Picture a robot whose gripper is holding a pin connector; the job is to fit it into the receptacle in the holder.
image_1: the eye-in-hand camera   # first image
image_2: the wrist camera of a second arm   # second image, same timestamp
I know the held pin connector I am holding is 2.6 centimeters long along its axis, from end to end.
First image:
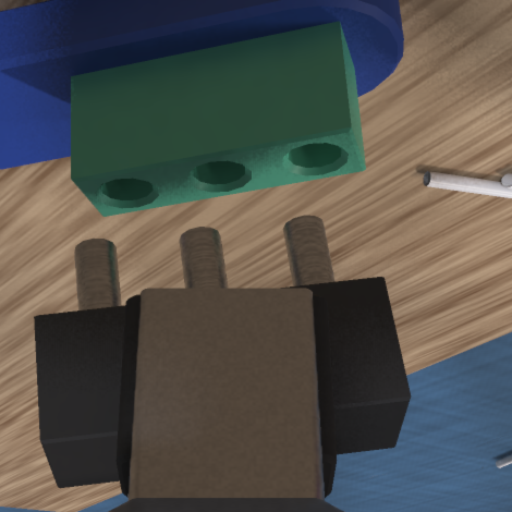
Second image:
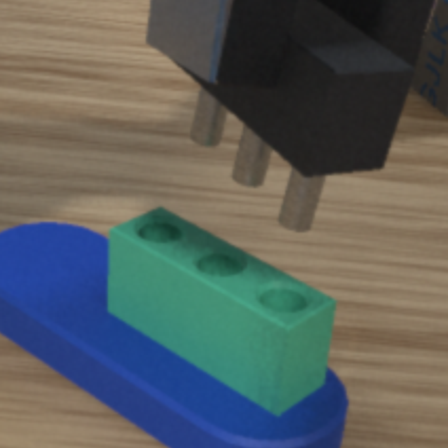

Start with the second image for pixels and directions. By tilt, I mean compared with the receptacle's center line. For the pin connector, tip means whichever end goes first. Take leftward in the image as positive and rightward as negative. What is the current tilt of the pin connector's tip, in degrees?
7.9°
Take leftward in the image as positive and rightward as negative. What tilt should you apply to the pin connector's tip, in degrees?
-7.9°
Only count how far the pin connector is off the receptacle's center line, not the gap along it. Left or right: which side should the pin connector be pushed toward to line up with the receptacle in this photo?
left
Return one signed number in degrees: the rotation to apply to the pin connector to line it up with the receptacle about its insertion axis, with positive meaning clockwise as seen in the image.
-15.7
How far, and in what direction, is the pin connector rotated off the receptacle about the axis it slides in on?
15.7 degrees clockwise
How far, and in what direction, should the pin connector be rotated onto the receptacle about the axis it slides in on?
15.7 degrees counterclockwise
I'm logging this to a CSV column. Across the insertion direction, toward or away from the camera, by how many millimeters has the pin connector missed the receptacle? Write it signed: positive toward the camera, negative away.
-5.5
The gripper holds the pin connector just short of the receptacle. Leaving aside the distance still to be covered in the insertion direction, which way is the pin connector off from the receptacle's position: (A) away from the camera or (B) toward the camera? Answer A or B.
A
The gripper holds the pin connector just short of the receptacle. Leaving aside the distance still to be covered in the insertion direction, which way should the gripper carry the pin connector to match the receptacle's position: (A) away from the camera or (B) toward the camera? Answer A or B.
B
